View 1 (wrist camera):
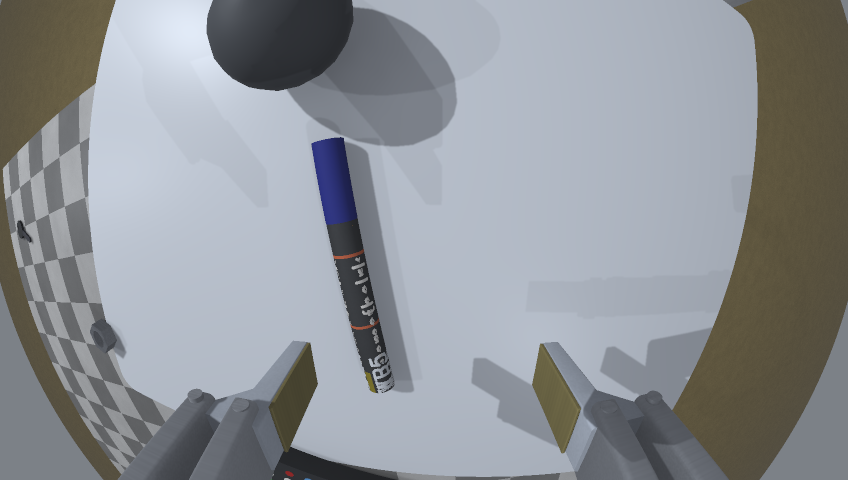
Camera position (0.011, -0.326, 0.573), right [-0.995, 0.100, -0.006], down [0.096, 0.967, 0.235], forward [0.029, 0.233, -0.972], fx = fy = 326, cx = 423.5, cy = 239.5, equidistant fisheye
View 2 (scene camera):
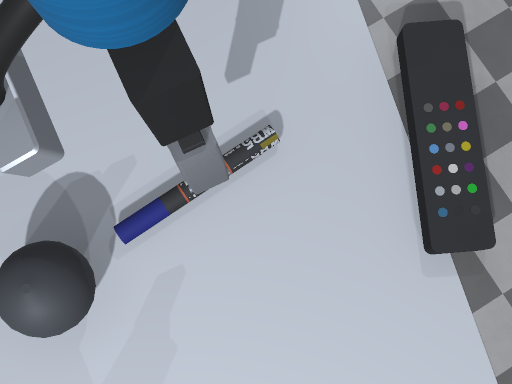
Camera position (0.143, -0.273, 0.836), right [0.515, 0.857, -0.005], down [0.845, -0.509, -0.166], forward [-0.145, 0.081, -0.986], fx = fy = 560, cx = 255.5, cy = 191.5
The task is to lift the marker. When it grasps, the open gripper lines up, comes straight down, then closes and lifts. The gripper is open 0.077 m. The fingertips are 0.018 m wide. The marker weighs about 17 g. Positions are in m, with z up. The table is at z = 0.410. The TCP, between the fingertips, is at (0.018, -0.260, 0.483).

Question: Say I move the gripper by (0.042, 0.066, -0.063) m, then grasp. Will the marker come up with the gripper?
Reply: No
